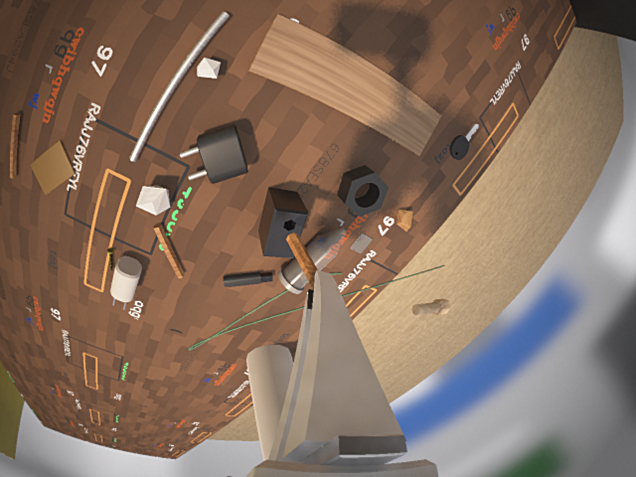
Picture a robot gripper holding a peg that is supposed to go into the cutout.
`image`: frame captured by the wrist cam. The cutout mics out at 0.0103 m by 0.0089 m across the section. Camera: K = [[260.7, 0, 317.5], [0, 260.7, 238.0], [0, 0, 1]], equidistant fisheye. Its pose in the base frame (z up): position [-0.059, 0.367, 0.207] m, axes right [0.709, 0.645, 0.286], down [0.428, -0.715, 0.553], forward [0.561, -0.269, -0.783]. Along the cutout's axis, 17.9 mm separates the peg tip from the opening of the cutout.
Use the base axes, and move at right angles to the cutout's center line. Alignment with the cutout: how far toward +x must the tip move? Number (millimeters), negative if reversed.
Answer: 3.0
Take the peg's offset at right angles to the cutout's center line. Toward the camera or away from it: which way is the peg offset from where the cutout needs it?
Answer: Toward
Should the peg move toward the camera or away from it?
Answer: away
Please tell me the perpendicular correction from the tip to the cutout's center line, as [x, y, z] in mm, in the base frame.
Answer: [3.0, -0.3, 0.0]
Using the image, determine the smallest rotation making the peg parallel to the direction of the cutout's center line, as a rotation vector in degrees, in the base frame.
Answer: [-8, -24, 0]
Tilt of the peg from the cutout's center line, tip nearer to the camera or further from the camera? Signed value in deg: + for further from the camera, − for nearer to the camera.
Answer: -24
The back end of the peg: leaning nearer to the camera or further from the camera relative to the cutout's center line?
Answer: Further
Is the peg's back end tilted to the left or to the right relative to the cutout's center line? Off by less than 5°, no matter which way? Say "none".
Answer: Right
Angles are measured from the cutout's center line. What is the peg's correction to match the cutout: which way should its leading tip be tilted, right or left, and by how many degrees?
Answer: Right, 7 degrees
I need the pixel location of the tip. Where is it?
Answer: (291, 236)
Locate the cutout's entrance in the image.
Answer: (289, 225)
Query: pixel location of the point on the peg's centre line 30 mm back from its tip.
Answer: (311, 271)
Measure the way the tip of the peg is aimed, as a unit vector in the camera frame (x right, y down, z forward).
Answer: [-0.46, -0.77, 0.45]
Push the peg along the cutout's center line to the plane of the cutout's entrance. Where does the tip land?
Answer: (287, 223)
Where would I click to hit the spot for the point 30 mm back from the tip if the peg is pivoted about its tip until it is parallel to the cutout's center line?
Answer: (302, 263)
